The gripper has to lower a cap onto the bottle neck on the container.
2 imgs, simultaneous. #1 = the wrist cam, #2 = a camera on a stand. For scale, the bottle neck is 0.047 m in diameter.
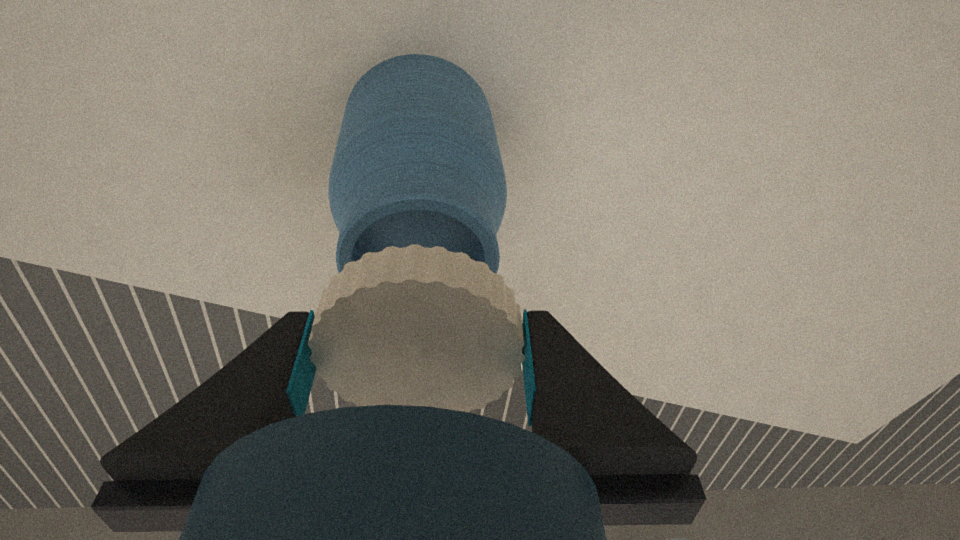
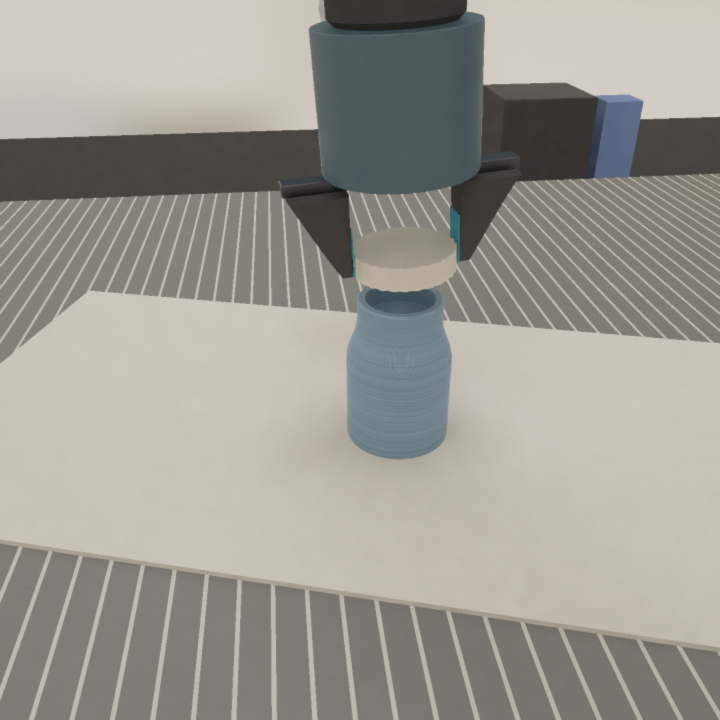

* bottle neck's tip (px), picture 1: (419, 265)
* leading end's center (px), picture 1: (420, 323)
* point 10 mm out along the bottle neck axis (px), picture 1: (419, 288)
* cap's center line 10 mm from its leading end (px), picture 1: (418, 351)
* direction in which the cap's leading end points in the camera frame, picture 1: [-0.02, -0.66, 0.75]
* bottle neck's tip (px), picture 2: (400, 297)
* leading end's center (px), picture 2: (404, 268)
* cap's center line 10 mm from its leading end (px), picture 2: (403, 250)
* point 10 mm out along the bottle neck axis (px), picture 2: (400, 280)
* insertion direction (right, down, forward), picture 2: [0.00, 0.86, 0.51]
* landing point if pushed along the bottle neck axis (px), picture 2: (403, 301)
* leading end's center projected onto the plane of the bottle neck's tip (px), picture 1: (420, 276)

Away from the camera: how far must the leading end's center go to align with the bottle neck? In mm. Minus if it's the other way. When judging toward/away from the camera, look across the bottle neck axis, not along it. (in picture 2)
4.3

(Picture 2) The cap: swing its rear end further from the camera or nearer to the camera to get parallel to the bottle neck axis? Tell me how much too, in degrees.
1° further
